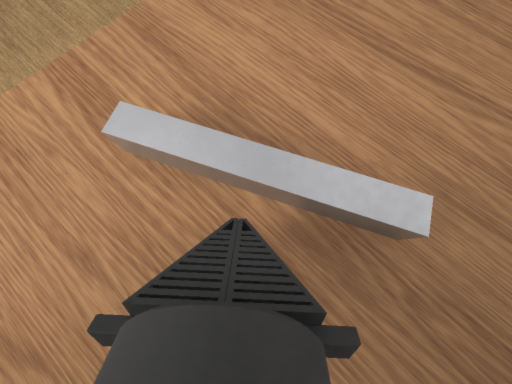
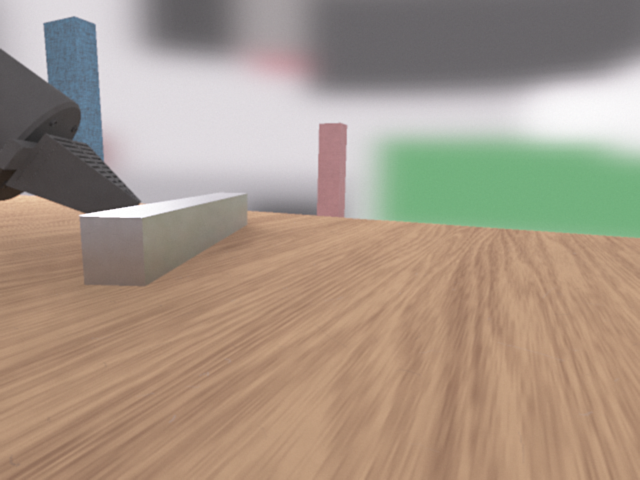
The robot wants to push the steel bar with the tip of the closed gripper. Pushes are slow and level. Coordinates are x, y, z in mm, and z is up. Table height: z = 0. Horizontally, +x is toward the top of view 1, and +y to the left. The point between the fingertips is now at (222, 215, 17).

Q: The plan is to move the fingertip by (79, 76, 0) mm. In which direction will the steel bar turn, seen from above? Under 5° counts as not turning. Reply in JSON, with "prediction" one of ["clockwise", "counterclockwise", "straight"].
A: {"prediction": "clockwise"}
